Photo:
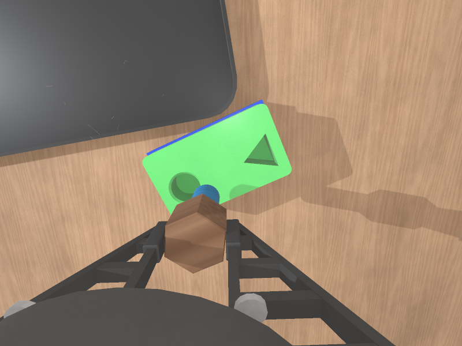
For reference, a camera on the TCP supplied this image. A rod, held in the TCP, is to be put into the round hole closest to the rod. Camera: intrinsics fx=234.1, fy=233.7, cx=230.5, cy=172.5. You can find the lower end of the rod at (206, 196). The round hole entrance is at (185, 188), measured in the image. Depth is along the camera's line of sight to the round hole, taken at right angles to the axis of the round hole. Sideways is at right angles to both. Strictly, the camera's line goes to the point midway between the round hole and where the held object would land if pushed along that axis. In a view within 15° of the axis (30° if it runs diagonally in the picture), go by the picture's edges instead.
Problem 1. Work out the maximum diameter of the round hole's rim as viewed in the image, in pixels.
30
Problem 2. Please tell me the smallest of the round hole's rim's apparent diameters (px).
28
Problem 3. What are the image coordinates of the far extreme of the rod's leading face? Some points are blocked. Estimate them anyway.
(202, 205)
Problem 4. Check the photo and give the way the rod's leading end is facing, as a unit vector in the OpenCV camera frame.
[-0.02, -0.25, 0.97]
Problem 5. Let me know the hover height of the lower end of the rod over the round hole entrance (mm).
13
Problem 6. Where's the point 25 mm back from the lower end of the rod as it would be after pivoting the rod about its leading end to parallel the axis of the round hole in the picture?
(202, 213)
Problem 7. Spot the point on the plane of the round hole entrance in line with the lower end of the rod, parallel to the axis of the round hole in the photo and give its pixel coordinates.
(208, 189)
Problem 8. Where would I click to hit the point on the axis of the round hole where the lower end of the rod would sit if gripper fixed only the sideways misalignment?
(182, 194)
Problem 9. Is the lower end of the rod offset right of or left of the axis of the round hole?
Right
